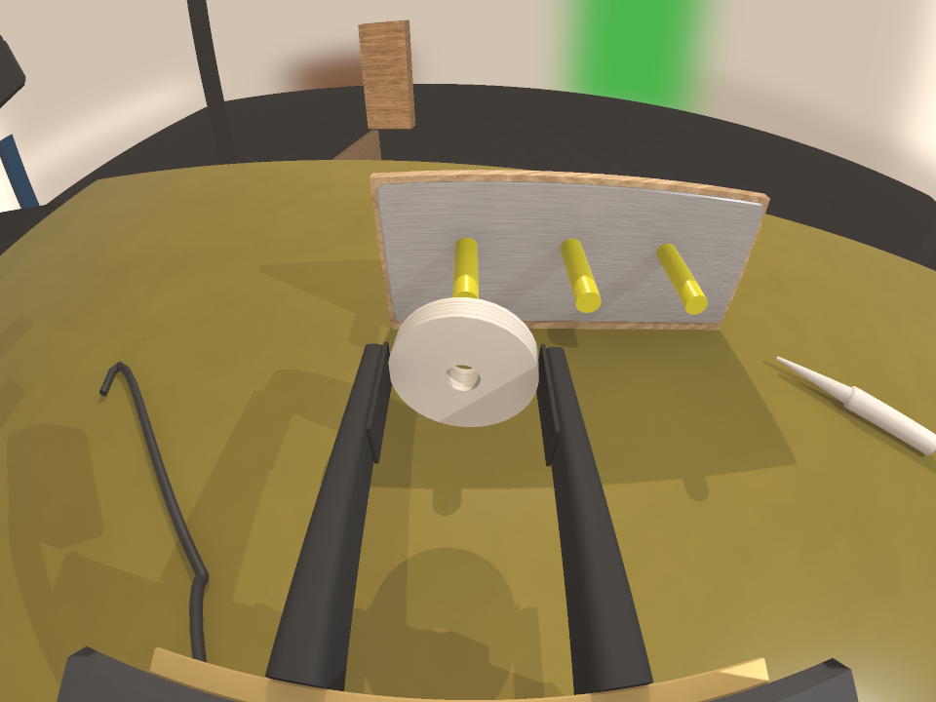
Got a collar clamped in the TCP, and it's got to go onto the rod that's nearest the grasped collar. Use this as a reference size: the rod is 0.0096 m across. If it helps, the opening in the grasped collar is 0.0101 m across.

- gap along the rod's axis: 33 mm
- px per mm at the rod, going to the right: 2.8
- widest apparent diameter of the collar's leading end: 143 px
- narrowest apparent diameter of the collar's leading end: 107 px
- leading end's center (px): [465, 356]
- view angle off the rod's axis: 38.5°
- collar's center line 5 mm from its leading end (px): [464, 368]
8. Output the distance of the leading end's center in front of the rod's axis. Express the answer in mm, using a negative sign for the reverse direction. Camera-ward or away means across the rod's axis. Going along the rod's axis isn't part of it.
5
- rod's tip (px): [465, 302]
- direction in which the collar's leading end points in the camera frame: [0.09, -0.65, 0.76]
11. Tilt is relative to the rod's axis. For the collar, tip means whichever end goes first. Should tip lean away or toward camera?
toward
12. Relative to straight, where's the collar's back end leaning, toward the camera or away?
It's leaning toward the camera.
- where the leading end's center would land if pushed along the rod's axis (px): [466, 290]
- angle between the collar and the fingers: 5.1°
